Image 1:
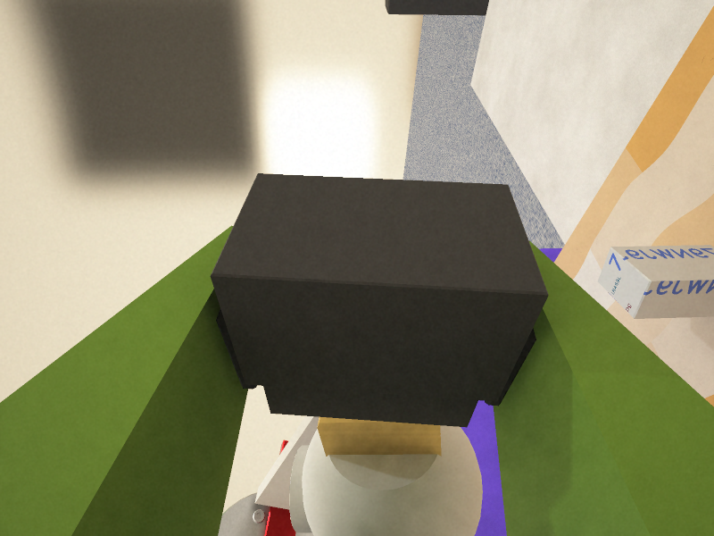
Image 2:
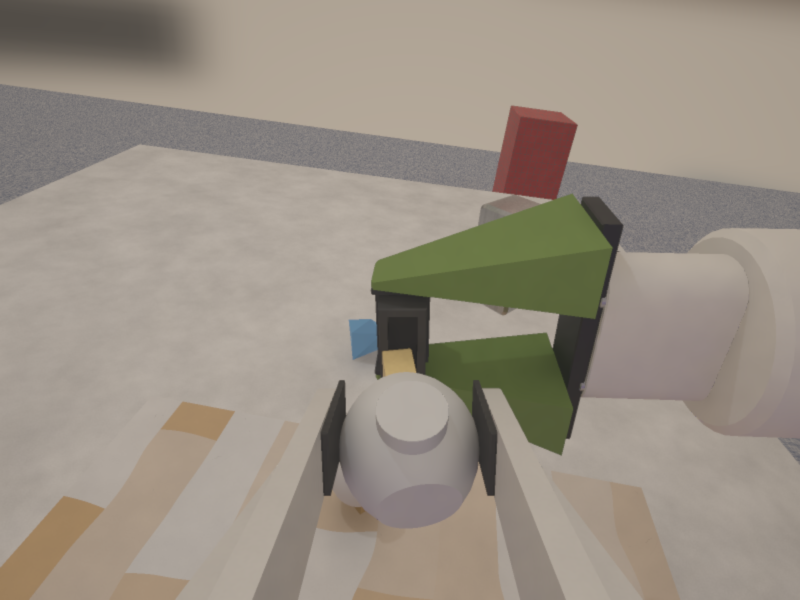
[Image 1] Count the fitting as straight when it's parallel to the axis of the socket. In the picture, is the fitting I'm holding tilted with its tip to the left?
Yes
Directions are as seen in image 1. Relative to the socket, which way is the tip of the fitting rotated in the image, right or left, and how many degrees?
Left, 9 degrees
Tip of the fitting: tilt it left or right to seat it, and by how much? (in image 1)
Right by 9°
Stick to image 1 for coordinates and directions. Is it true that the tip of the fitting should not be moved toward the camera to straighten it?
No
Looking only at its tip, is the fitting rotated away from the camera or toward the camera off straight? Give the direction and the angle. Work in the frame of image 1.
Away from the camera, 8°
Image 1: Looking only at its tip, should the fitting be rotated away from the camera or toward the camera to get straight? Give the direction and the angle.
Toward the camera, 8°
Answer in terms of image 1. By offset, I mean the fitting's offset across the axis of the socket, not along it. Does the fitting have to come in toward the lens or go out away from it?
in
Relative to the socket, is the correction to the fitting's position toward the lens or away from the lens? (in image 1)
Toward the lens
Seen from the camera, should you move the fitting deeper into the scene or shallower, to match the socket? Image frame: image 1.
Shallower
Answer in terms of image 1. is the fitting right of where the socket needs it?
yes
